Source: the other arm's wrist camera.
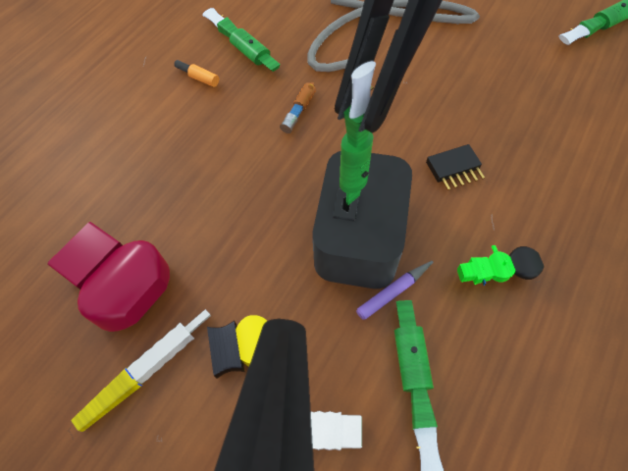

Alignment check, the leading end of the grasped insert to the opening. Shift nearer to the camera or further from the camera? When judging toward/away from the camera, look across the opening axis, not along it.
Further
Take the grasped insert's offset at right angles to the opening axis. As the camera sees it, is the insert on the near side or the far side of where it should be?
the near side
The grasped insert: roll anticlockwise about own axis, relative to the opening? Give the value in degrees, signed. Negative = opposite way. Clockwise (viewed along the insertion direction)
-37
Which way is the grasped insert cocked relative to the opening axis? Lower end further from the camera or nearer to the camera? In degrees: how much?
0 degrees
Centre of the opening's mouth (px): (346, 203)
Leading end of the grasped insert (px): (352, 198)
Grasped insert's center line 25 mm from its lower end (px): (354, 171)
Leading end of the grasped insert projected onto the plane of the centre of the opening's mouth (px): (351, 207)
